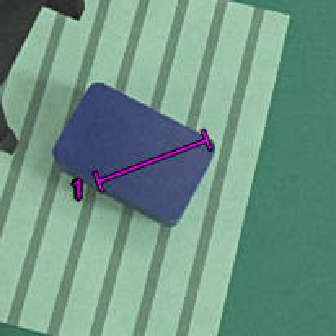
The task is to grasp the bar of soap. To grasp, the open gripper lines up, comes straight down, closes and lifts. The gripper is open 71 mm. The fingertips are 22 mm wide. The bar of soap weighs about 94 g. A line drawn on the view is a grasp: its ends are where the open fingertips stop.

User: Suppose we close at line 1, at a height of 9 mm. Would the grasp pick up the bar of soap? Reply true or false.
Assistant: false
